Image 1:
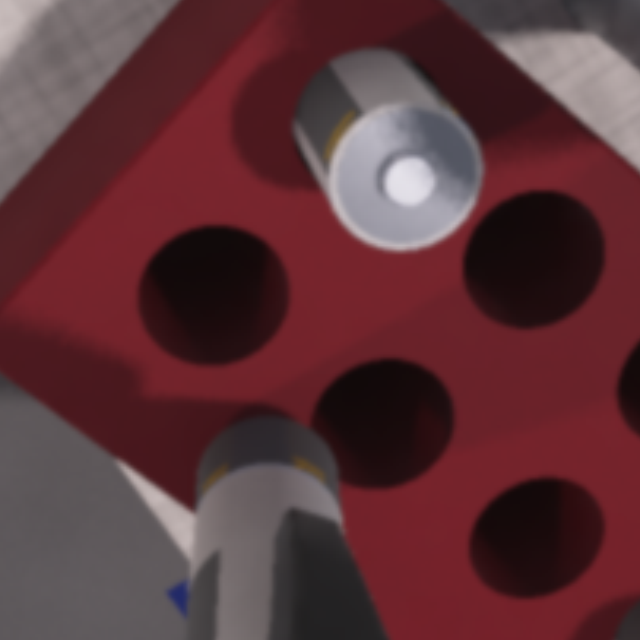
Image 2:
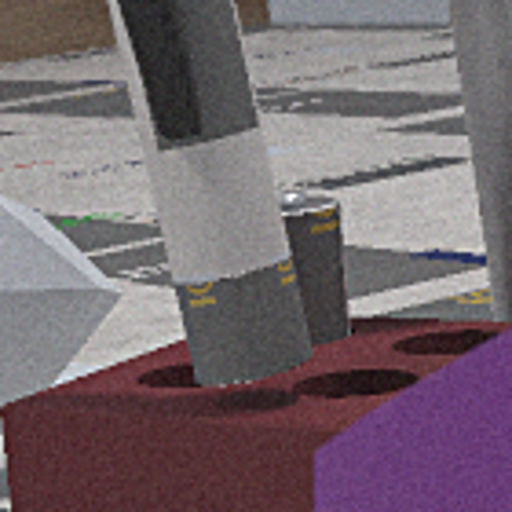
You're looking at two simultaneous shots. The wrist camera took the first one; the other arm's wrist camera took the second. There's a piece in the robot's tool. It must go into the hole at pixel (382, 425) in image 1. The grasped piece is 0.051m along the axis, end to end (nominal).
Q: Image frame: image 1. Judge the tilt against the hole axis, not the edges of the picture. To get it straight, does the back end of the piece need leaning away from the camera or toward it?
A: Away from the camera

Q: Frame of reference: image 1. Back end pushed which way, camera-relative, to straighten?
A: Away from the camera.

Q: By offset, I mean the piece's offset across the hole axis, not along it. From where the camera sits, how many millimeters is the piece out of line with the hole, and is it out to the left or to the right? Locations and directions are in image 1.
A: 13 mm, to the left

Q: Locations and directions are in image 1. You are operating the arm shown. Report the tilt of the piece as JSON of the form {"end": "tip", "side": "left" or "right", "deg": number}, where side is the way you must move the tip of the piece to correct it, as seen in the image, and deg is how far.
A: {"end": "tip", "side": "left", "deg": 6.1}
